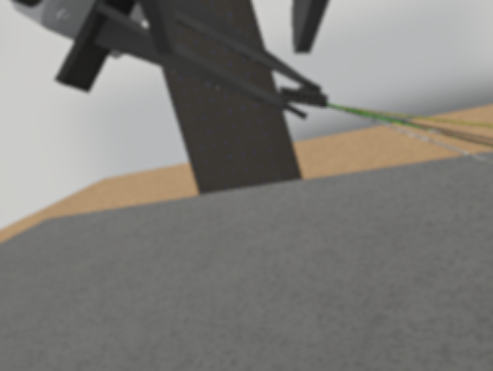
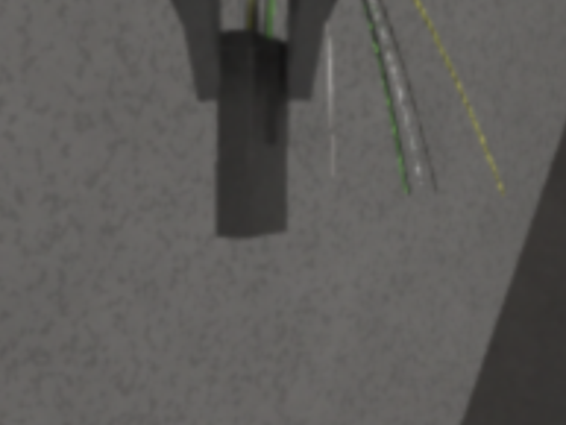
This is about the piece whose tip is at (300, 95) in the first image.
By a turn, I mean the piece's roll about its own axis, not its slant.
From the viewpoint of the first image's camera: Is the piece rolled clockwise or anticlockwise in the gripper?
anticlockwise
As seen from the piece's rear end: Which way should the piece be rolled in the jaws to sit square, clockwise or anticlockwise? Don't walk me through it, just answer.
anticlockwise
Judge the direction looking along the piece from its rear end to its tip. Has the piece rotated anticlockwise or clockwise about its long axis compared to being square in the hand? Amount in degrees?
19 degrees clockwise
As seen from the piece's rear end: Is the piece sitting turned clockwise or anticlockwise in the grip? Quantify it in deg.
19 degrees clockwise
